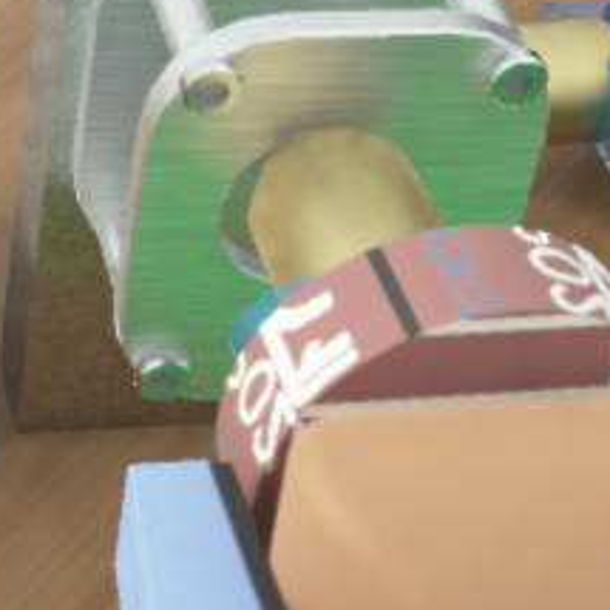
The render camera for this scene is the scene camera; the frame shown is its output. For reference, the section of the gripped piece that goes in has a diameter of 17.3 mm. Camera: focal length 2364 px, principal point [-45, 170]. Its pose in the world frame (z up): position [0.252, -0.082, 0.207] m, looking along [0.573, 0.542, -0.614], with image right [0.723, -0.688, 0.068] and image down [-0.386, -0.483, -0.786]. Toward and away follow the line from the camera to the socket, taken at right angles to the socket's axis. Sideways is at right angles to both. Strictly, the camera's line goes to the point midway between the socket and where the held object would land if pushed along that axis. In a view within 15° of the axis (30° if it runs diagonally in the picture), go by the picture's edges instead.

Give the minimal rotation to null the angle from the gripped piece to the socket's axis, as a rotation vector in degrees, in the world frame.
[2, -2, -1]

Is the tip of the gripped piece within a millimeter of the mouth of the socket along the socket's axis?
yes
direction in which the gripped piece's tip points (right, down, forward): [-0.16, -0.58, 0.80]

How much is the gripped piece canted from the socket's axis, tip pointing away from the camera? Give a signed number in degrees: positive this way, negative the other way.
+2

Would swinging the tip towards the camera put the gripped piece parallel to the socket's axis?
yes
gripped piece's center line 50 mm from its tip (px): [487, 517]

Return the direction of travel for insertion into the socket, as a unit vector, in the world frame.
[0.58, 0.82, 0.00]

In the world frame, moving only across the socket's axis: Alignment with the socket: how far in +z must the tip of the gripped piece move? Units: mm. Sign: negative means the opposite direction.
-5.1

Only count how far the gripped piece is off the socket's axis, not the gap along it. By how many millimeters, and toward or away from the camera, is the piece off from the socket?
4.8 mm toward the camera.
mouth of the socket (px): [313, 210]
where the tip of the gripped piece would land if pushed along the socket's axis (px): [317, 171]
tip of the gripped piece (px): [318, 174]

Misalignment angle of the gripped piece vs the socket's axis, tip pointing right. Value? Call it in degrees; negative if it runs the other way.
-2

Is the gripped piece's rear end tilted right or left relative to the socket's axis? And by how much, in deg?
right, 2 degrees
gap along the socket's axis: 0.5 mm
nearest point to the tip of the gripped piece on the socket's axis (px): [314, 213]
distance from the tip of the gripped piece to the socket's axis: 5.2 mm
